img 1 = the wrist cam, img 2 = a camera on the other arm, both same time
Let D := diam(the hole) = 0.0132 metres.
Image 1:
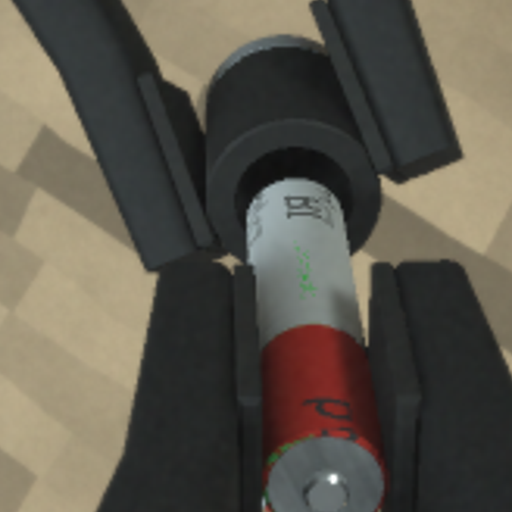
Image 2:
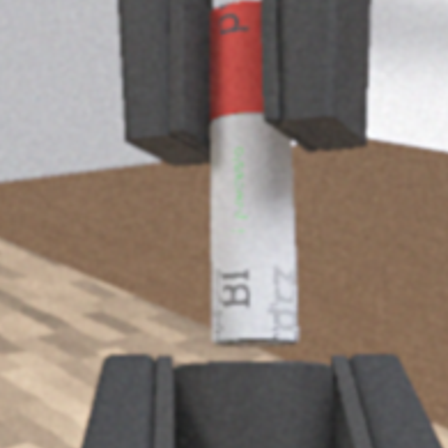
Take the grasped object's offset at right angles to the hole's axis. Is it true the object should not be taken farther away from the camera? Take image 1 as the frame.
Yes

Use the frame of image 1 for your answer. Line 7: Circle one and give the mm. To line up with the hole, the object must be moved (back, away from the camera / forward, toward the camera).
Forward, toward the camera, 1.0 mm

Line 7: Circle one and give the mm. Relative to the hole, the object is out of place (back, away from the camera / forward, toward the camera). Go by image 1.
Back, away from the camera, 1.0 mm
